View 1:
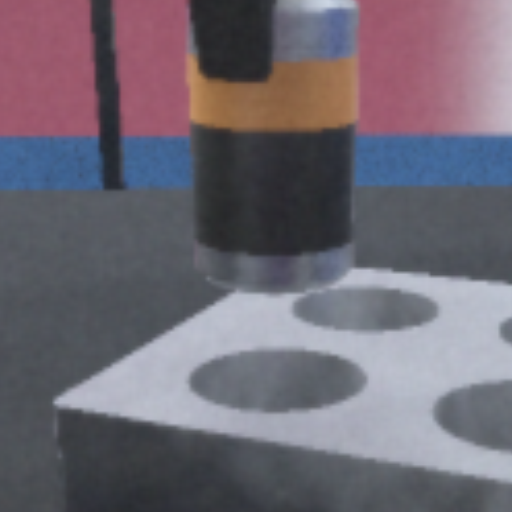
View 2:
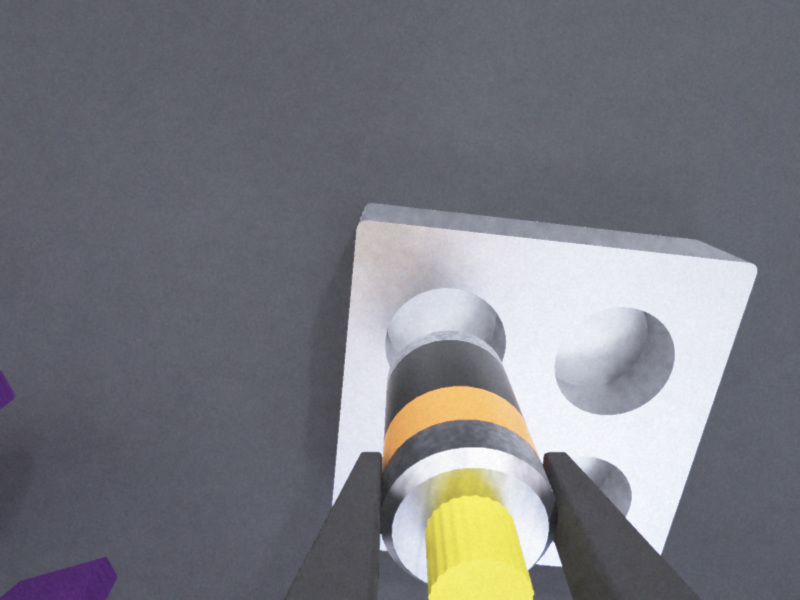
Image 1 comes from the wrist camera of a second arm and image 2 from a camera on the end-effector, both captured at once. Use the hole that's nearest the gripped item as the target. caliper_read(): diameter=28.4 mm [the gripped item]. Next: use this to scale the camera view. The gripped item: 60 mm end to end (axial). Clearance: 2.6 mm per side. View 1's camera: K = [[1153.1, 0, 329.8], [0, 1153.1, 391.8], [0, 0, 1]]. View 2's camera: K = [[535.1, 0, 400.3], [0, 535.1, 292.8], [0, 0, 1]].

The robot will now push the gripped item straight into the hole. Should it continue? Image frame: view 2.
Yes. It's lined up and straight, so guide it straight in.
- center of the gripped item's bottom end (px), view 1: (273, 274)
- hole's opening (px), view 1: (278, 378)
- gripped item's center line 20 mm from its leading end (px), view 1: (273, 163)
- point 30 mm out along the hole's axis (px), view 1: (275, 221)
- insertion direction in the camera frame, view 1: [0.00, 0.93, 0.37]
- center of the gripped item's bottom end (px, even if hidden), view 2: (445, 381)
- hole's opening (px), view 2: (445, 345)
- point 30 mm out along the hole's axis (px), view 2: (456, 401)
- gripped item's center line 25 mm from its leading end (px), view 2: (455, 443)
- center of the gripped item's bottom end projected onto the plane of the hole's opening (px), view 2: (439, 345)
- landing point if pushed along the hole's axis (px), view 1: (275, 381)
